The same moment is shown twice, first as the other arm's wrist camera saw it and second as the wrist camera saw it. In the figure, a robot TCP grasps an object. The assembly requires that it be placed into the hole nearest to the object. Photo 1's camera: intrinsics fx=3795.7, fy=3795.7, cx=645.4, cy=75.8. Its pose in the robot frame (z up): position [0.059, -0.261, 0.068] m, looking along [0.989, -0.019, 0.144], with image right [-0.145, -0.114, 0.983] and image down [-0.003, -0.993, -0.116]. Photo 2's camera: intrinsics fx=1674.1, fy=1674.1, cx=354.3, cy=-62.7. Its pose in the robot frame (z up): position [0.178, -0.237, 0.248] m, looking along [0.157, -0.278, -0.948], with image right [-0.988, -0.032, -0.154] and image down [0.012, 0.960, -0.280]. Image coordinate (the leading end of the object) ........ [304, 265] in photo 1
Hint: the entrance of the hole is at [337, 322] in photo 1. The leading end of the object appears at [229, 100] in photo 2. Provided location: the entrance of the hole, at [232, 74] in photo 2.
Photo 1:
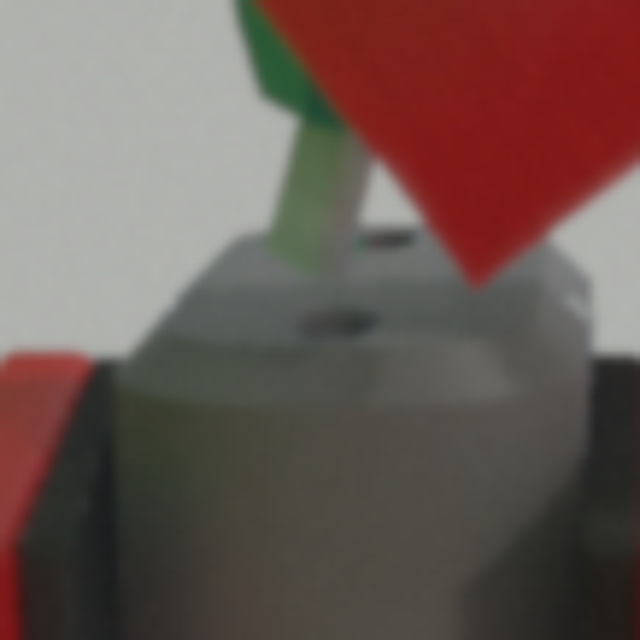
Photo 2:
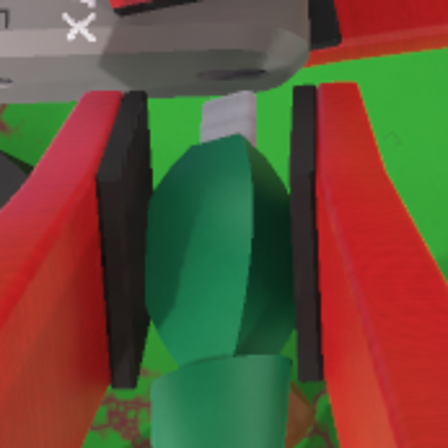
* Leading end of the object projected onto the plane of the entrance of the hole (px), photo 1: [304, 321]
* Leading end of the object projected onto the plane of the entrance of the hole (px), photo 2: [229, 78]
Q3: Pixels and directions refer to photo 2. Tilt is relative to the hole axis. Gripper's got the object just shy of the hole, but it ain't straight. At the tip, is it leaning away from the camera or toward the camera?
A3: Away
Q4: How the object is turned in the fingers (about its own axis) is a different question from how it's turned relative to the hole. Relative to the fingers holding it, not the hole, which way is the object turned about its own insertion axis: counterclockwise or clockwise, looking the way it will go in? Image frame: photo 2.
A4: Counterclockwise
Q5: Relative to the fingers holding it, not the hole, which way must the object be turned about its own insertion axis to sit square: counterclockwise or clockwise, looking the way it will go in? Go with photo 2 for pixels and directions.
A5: Clockwise
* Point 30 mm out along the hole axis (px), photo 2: [234, 361]
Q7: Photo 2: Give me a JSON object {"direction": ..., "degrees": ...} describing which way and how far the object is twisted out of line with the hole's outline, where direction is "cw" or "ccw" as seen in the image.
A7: {"direction": "ccw", "degrees": 25.4}
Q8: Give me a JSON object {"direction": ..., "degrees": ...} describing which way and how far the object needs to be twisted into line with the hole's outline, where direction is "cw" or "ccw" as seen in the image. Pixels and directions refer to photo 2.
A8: {"direction": "cw", "degrees": 25.4}
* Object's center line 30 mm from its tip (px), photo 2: [220, 367]
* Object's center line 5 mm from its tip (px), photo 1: [333, 151]
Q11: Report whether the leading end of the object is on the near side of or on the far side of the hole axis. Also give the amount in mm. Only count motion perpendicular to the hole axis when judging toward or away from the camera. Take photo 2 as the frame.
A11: Far side, 1.5 mm
